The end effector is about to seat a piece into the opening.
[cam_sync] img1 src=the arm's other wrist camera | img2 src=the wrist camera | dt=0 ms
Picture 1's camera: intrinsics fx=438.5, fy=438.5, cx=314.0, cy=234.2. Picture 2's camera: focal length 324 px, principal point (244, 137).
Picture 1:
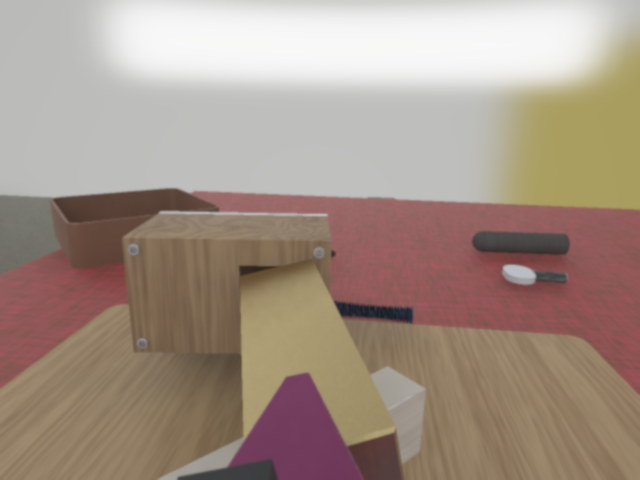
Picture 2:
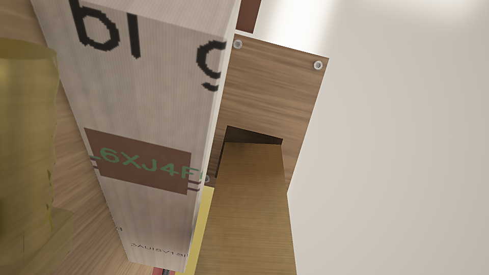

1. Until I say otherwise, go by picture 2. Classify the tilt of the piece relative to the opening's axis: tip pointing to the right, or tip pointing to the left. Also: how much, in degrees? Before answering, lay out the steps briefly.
Tip at (251, 166)
50 mm back along its center line: (249, 218)
If it were straight, that would be at (254, 204)
The difference has a component of 5.5 px to the left
At about 2.08 px/mm, that's 5.5 / 2.08 = 2.6 mm
Its tail end leans asin(2.6 / 50) = 3° that way, so its tip points to the right
Answer: right, 3 degrees
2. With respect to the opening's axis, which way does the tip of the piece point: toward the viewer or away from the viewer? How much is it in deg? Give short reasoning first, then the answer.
Tip at (251, 166)
50 mm back along its center line: (249, 218)
If it were straight, that would be at (254, 204)
The difference has a component of 14.5 px away from the viewer
At about 1.87 px/mm, that's 14.5 / 1.87 = 7.8 mm
Its tail end leans asin(7.8 / 50) = 9° that way, so its tip points toward the viewer
Answer: toward, 9 degrees
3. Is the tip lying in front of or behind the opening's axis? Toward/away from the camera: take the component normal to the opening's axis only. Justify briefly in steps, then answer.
Picture 2: tip at (251, 166), opening at (248, 158)
Picture 1: tip at (283, 299), opening at (277, 301)
Let g be the gap along the axis, d the offset away from picture 2's camera, and s the offset to the right in picture 2
s ≈ 2.0 mm
In picture 2 it looks 5.3 mm out along the axis: 0.34 g + 0.94 d - 0.01 s = 5.3
In picture 1 it looks -1.4 mm out along the axis: 0.42 g - 0.4 d - 0.82 s = -1.4
Solving: g = 4.4 mm, d = 4.1 mm
Answer: behind
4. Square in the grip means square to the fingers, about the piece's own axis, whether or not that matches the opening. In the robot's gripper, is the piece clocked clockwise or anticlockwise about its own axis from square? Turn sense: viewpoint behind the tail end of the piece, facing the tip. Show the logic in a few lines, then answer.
Across its tip, its midline runs from (226, 165) to (277, 168)
Square in the fingers, that would run from (226, 166) to (277, 167)
So it's rolled about 2° clockwise
Answer: clockwise
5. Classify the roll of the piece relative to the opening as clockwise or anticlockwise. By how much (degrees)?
anticlockwise, 12 degrees
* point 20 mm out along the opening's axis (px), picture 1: (274, 320)
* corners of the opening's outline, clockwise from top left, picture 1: (239, 265), (315, 266), (314, 335), (241, 334)
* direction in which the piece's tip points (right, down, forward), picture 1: [-0.17, -0.27, 0.95]
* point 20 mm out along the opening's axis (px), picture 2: (248, 170)
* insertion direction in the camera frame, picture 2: [0.00, -0.27, 0.96]
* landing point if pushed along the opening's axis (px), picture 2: (251, 164)
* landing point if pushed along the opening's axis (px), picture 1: (284, 295)
